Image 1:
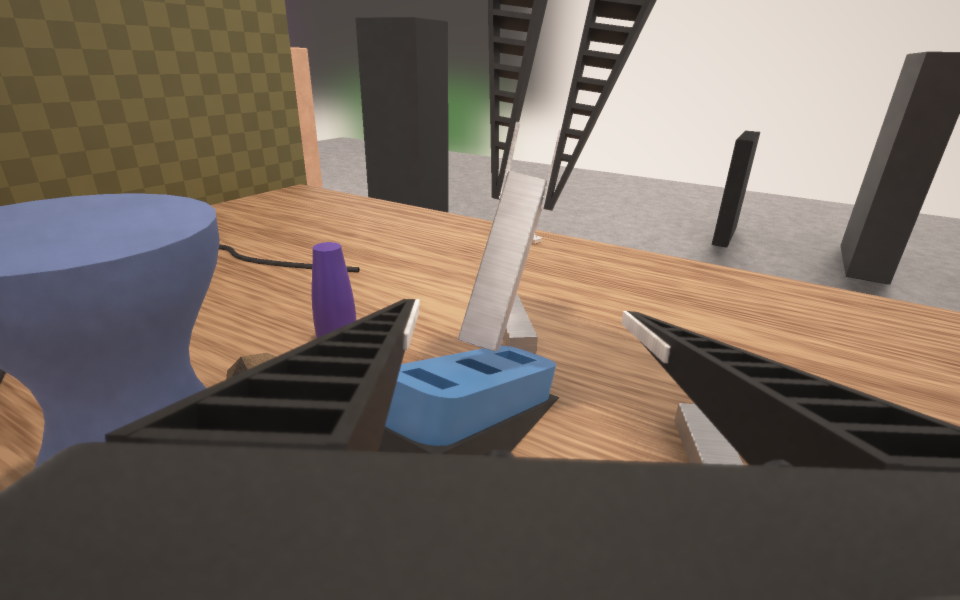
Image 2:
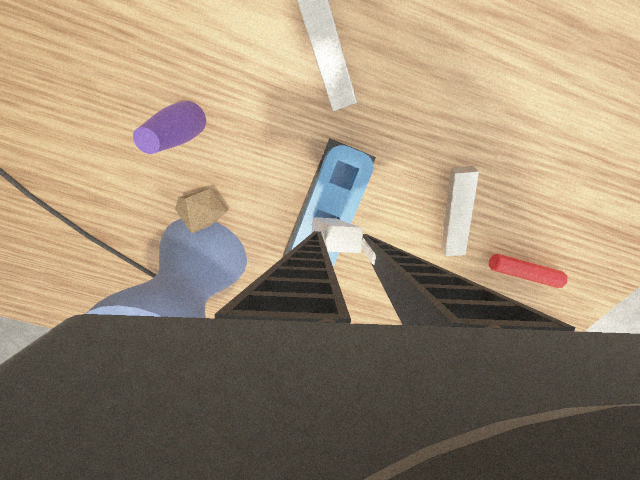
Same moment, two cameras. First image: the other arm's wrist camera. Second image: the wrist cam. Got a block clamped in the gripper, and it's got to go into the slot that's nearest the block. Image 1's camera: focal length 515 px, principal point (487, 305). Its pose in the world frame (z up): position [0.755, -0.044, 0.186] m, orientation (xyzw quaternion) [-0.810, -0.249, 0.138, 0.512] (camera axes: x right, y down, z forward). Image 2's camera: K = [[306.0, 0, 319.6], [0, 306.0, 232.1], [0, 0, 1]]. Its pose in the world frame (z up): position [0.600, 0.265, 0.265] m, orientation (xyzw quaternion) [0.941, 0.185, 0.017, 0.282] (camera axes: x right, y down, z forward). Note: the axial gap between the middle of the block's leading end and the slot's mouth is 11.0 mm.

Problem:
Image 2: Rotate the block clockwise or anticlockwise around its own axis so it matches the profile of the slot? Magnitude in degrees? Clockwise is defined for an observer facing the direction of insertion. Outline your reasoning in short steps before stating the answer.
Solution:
Across its tip, its midline runs from (323, 234) to (324, 217)
Matched to the slot, that would run from (321, 234) to (327, 218)
So it's rolled about 17° anticlockwise
Final answer: clockwise, 17°

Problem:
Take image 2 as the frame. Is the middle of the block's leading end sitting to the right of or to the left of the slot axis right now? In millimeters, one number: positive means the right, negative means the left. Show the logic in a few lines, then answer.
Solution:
Tip at (324, 226), slot at (325, 221)
Gap along the axis ≈ 11.0 mm
Pushed straight in, it lands at (323, 223)
Its miss has a component of 2.6 px to the left
Scale that way ≈ 1.2 px/mm
Offset = 2.6 / 1.2 = 2.2 mm
Final answer: -2.2

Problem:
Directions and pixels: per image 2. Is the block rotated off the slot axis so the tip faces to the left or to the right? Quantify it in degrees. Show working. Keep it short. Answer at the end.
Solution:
Tip at (324, 226)
50 mm back along its center line: (333, 232)
If it were straight, that would be at (329, 243)
The difference has a component of 4.4 px to the right
At about 1.56 px/mm, that's 4.4 / 1.56 = 2.8 mm
Its back end leans asin(2.8 / 50) = 3° that way, so its tip points to the left
Final answer: left, 3°

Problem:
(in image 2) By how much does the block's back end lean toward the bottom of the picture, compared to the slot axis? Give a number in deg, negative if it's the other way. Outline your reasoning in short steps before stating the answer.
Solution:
Tip at (324, 226)
50 mm back along its center line: (333, 232)
If it were straight, that would be at (329, 243)
The difference has a component of 11.0 px toward the top of the picture
At about 1.51 px/mm, that's 11.0 / 1.51 = 7.3 mm
Its back end leans asin(7.3 / 50) = 8° that way, so its tip points toward the bottom of the picture
Final answer: -8

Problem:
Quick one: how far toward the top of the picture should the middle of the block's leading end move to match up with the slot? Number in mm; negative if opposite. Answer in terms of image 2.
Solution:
1.5

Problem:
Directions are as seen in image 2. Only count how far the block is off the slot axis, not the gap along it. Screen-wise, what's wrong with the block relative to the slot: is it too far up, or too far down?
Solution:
It's too far down on the screen.
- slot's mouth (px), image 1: (478, 366)
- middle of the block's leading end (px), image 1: (478, 344)
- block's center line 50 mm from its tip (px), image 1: (507, 248)
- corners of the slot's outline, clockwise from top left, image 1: (453, 361), (469, 358), (503, 370), (488, 375)
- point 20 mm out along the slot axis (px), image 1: (487, 328)
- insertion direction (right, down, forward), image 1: [-0.21, 0.96, 0.15]
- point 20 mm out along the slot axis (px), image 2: (327, 227)
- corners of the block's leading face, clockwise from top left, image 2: (312, 217), (336, 218), (335, 235), (311, 234)
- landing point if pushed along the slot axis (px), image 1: (474, 365)

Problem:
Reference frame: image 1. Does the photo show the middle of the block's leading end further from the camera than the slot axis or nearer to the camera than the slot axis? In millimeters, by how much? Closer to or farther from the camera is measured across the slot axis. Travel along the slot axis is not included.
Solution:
nearer, 1.2 mm
